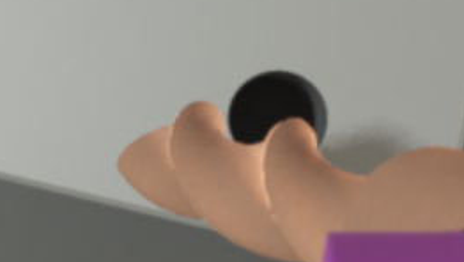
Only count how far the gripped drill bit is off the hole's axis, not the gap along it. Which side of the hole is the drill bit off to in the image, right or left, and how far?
Left, 11.6 mm
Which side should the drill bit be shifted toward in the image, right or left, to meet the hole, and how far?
Right, 11.6 mm
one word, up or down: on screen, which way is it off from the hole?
down
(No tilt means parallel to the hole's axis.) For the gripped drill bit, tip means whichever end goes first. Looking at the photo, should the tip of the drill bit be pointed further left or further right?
It should be pointed further right.
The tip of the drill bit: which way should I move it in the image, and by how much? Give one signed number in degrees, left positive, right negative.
-15°
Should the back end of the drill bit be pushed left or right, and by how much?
Left, 15°
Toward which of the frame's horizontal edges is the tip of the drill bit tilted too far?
Toward the top edge
